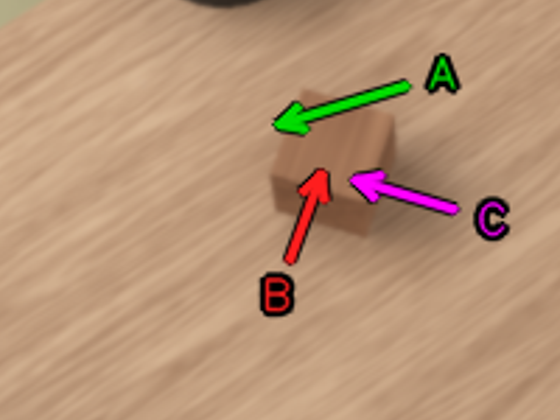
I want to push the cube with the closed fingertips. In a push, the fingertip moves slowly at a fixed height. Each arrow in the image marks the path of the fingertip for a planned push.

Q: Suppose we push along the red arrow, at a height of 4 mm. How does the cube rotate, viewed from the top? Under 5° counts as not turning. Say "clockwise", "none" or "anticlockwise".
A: clockwise
